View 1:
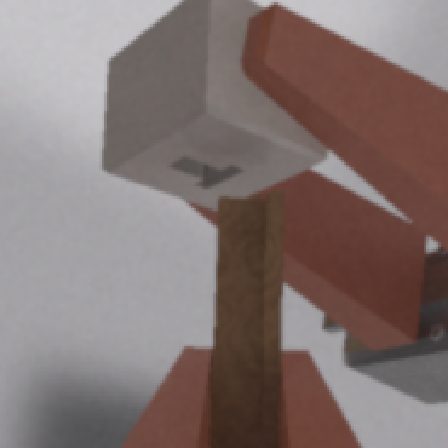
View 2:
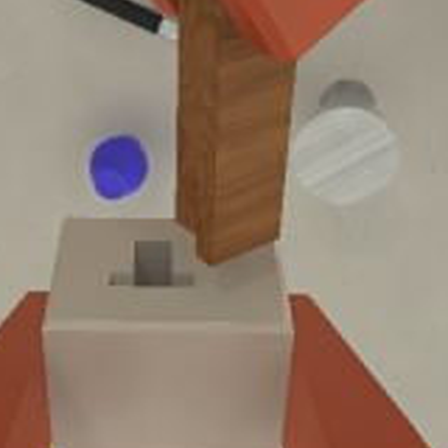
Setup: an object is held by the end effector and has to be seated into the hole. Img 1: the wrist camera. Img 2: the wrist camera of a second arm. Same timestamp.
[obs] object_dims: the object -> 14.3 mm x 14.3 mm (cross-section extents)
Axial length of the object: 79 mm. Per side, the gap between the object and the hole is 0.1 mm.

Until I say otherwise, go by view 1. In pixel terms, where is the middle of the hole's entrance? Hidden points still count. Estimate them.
(201, 170)

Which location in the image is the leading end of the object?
(250, 202)

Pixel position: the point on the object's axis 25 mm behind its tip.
(246, 309)

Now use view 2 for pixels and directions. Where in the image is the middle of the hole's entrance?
(153, 263)

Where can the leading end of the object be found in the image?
(217, 236)

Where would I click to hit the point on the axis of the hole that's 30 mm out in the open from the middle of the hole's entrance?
(153, 101)

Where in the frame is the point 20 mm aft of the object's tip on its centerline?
(223, 123)

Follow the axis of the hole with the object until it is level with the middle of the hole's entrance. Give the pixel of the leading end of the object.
(215, 283)

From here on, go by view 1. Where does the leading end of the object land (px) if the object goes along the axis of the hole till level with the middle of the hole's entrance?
(251, 163)

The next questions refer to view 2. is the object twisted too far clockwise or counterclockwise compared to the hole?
counterclockwise

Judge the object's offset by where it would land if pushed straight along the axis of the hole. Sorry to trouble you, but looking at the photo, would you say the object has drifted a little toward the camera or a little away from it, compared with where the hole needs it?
toward

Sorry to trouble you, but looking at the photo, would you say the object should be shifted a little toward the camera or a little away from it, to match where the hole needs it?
away
